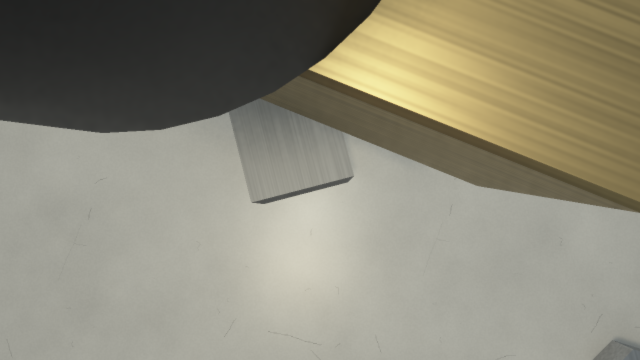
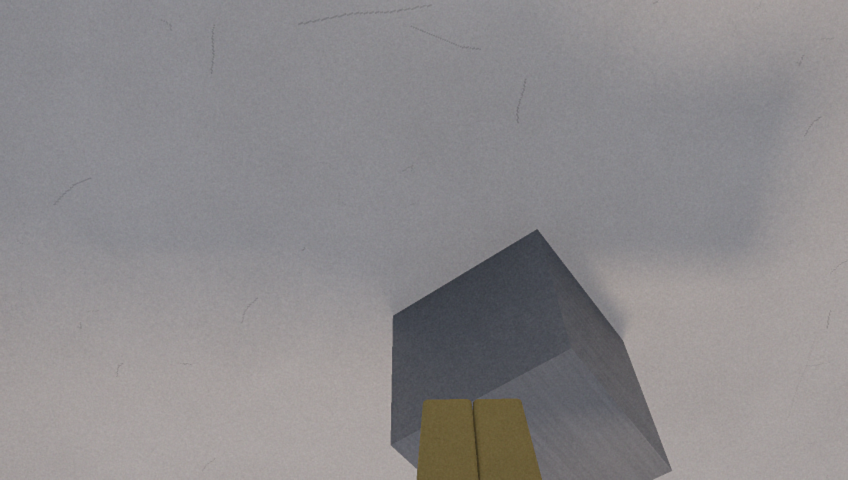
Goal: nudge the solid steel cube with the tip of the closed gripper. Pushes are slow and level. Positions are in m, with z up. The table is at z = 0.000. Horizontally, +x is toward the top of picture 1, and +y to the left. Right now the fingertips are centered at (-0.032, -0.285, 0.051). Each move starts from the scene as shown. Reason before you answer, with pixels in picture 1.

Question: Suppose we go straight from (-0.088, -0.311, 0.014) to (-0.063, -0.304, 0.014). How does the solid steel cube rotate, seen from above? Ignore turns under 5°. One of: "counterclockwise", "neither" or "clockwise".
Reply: Center of mass: (292, 145)
Path: (345, 223) to (329, 161)
Looking along the push, its line passes 0.013 m right of the center of mass.
Pushing on the right turns it counterclockwise.
Answer: counterclockwise

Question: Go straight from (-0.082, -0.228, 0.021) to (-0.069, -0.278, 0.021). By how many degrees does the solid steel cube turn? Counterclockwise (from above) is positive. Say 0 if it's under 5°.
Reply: Center of mass: (292, 145)
Path: (136, 207) to (264, 174)
Looking along the push, its line passes 0.008 m right of the center of mass.
Pushing on the right turns it counterclockwise.
Answer: 18

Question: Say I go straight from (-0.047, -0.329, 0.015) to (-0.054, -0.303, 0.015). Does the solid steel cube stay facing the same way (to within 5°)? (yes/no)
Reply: Center of mass: (292, 145)
Path: (389, 122) to (327, 138)
The line of the push goes through the center of mass.
That leaves almost no lever to turn it.
Answer: yes

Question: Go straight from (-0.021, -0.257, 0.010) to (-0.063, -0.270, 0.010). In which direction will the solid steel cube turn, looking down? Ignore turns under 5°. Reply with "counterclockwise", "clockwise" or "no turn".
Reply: Center of mass: (292, 145)
Path: (219, 65) to (248, 161)
Looking along the push, its line passes 0.020 m right of the center of mass.
Pushing on the right turns it counterclockwise.
Answer: counterclockwise

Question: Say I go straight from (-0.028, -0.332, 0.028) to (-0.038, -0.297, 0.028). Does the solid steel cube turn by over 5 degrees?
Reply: Center of mass: (292, 145)
Path: (402, 65) to (310, 92)
Looking along the push, its line passes 0.016 m right of the center of mass.
Pushing on the right turns it counterclockwise.
Answer: Yes

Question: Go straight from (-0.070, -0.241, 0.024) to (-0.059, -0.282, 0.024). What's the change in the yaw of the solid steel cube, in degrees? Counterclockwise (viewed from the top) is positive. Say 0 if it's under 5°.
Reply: Center of mass: (292, 145)
Path: (167, 175) to (273, 148)
The line of the push goes through the center of mass.
That leaves almost no lever to turn it.
Answer: 0
